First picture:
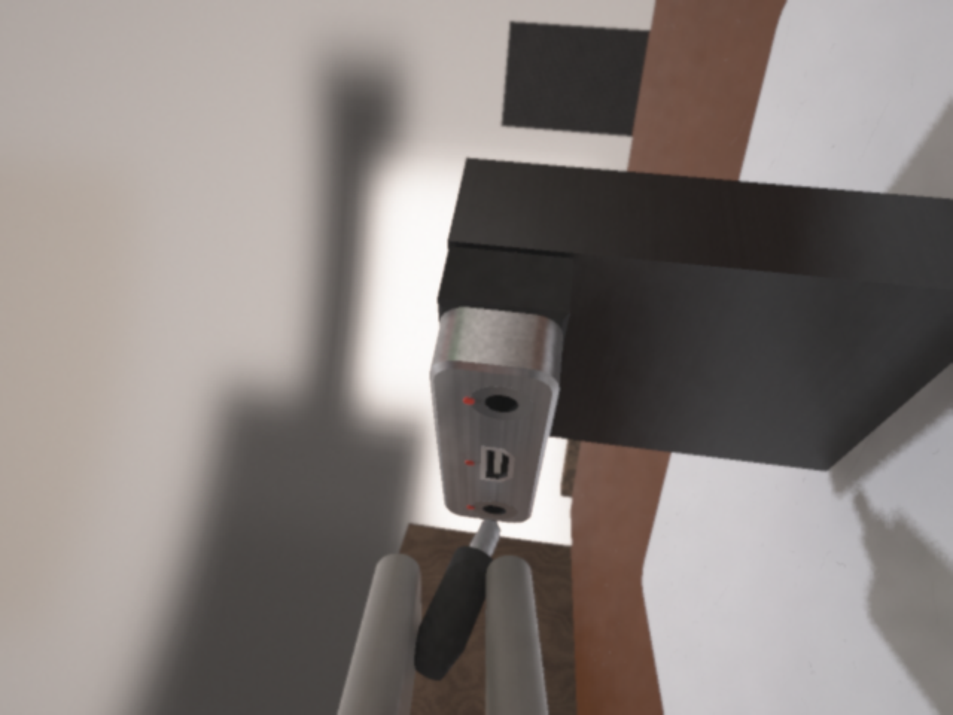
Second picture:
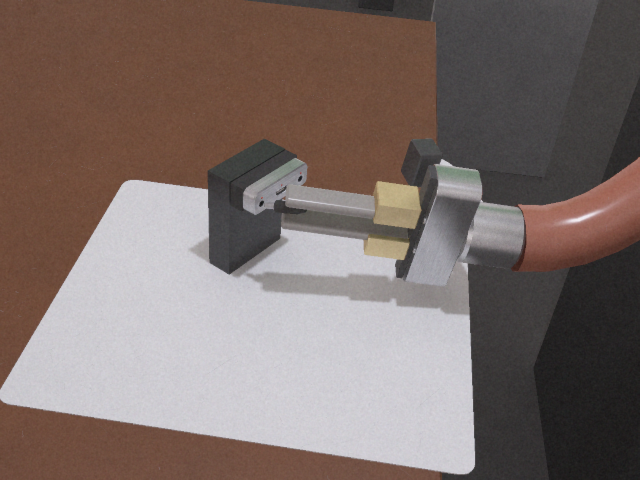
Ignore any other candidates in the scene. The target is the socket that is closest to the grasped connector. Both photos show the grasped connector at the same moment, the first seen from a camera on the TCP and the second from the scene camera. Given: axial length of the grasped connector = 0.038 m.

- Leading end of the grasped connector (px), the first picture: (492, 524)
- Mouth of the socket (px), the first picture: (494, 509)
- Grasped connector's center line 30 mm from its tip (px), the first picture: (442, 635)
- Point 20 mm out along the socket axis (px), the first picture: (483, 592)
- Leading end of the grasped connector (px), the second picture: (264, 205)
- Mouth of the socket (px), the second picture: (261, 203)
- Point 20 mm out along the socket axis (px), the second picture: (279, 213)
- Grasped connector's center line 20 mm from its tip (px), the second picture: (286, 207)
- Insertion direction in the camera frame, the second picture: [-0.79, -0.43, 0.45]
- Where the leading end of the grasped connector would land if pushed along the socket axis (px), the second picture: (261, 203)
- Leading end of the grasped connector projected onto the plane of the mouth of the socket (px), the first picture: (494, 509)
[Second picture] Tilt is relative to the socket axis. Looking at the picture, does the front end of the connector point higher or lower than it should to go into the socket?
lower
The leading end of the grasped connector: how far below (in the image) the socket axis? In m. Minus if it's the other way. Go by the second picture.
0.000
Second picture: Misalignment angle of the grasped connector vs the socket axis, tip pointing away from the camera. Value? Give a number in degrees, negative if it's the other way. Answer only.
-2
